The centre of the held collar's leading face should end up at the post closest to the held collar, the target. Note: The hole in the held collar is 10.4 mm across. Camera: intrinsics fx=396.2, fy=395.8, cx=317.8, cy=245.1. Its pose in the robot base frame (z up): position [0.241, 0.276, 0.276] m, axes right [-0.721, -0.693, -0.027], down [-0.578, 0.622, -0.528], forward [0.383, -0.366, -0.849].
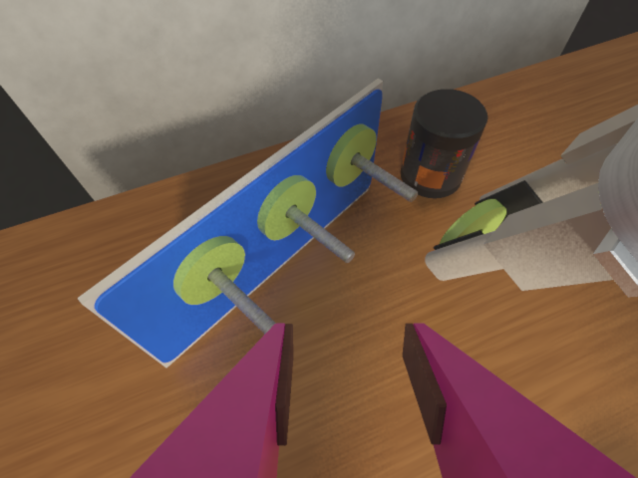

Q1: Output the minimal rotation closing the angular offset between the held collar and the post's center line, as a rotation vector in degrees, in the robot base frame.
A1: [0, -2, 15]

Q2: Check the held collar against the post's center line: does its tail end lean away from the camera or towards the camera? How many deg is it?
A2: Towards, 10.8°

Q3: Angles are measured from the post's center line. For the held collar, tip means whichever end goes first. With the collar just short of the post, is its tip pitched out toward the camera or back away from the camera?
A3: Back away from the camera

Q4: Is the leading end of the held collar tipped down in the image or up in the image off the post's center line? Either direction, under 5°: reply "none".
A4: Up

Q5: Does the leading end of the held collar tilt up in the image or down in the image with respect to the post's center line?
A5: Up

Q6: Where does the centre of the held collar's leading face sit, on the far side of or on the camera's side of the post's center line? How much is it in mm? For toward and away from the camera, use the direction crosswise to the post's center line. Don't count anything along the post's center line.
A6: Unclear from this view: somewhere between 5.0 mm to the camera's side and 6.0 mm to the far side. A closer look or another angle would help.
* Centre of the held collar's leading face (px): (467, 226)
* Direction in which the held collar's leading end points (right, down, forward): [-0.51, -0.71, 0.49]
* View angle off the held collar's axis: 72.0°
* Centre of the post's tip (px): (414, 197)

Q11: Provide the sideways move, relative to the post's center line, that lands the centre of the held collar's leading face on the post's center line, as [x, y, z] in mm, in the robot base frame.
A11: [0.0, 3.4, 0.1]

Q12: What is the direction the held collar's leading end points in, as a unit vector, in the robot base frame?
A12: [0.96, -0.27, -0.03]

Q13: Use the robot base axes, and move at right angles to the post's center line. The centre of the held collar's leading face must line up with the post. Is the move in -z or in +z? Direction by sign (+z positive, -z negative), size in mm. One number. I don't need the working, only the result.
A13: 0.1
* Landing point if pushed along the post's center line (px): (417, 194)
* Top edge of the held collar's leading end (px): (496, 200)
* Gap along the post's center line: 37.8 mm

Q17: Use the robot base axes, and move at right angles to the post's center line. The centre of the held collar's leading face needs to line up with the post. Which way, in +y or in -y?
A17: +y
